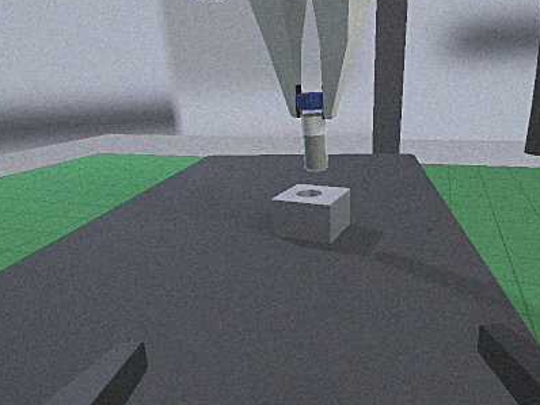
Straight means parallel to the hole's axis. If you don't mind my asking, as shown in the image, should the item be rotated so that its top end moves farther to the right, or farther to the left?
Its top end should move 2° farther to the right.
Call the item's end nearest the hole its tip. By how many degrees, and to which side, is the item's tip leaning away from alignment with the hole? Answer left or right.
2 degrees, right
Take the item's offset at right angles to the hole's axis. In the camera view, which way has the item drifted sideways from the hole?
To the right
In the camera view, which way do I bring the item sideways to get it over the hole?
To the left
